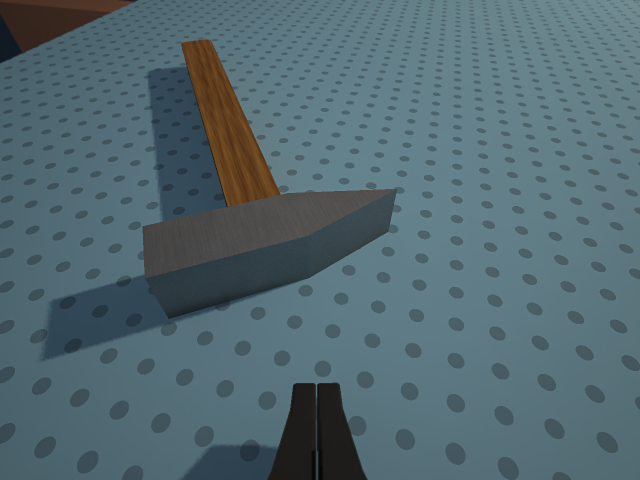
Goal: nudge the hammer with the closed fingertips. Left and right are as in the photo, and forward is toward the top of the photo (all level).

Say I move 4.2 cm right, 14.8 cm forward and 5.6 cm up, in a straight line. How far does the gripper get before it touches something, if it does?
All the way

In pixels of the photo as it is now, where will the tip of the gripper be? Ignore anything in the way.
(402, 54)

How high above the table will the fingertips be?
6.9 cm

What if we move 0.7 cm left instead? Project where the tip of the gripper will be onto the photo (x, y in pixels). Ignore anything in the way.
(294, 408)
